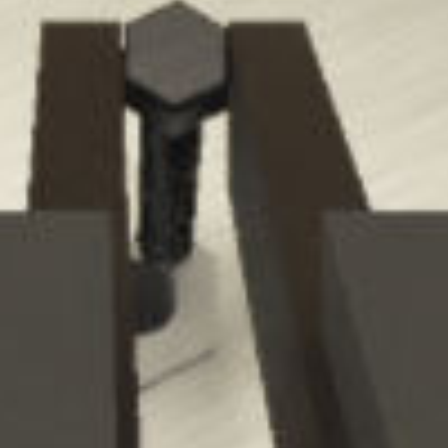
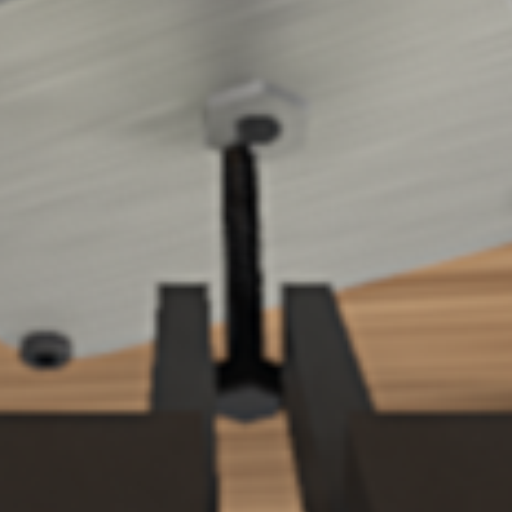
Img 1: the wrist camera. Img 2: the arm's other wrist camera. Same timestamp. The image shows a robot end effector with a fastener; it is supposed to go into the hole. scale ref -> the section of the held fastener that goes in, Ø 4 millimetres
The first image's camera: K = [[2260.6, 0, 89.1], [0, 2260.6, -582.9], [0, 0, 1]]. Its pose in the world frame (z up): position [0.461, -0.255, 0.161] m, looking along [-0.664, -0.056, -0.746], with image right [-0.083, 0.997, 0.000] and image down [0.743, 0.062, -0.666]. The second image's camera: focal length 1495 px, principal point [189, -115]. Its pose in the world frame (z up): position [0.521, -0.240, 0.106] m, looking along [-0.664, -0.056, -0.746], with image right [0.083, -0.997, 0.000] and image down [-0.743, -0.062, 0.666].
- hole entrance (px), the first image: [139, 295]
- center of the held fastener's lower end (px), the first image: [164, 241]
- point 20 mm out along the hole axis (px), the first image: [145, 167]
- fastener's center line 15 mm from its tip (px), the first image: [170, 145]
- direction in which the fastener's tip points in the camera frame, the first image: [0.00, 0.67, 0.75]
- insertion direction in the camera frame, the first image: [0.00, 0.67, 0.75]
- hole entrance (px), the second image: [257, 130]
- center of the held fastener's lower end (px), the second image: [239, 153]
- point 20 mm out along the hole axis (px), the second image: [264, 307]
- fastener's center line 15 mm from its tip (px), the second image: [243, 283]
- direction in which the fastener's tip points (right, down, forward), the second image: [0.00, -0.67, 0.75]
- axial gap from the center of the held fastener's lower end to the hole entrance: 0.0001 m
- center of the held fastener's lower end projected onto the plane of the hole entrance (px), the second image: [239, 152]
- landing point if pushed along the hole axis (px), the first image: [164, 242]
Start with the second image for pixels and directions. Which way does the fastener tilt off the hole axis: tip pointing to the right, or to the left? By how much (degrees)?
0.0 degrees
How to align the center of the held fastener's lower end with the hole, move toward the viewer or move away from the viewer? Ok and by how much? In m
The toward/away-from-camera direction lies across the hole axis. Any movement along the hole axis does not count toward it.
0.0034 m toward
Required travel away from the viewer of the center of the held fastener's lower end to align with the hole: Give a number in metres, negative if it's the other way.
-0.0034
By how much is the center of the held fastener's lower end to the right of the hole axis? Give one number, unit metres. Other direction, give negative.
-0.0018
